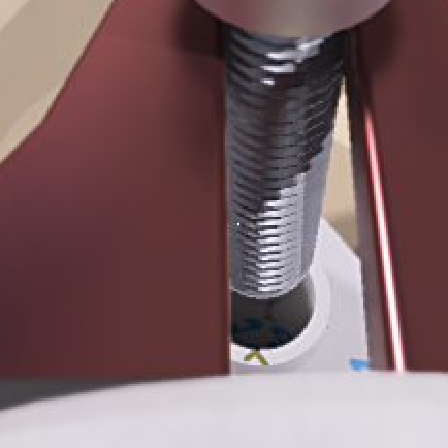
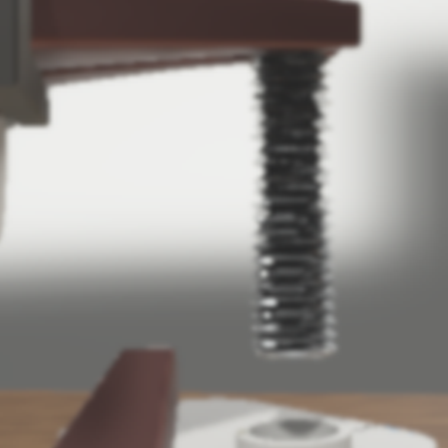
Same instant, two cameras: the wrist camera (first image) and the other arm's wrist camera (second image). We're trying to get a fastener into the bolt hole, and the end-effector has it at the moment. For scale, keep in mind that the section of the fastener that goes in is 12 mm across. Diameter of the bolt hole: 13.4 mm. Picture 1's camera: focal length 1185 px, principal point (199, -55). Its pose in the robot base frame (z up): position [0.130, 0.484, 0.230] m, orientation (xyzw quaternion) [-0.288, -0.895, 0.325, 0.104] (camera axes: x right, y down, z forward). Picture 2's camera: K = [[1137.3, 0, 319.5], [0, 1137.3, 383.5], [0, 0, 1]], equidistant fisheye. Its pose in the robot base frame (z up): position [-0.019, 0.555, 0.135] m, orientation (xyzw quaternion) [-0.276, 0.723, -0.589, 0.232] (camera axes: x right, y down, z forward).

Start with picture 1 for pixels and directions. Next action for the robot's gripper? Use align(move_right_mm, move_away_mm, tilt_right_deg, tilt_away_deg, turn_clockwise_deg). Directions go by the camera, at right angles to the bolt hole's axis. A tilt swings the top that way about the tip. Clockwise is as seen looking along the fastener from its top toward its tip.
align(0.3, -0.3, 0, 0, 0)
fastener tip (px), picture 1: (260, 249)
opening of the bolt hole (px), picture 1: (259, 294)
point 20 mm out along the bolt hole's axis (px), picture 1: (266, 216)
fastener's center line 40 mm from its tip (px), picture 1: (279, 42)
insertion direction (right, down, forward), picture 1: [0.00, 0.64, 0.77]
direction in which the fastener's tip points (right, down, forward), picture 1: [0.00, 0.64, 0.77]
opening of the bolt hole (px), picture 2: (293, 430)
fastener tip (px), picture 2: (294, 352)
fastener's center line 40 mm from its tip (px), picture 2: (290, 68)
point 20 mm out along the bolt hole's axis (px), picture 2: (291, 291)
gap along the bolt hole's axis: 11 mm
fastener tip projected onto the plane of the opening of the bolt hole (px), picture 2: (295, 429)
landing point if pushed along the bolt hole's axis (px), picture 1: (256, 292)
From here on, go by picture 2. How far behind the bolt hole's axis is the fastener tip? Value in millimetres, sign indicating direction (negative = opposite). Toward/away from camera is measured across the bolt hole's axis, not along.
0
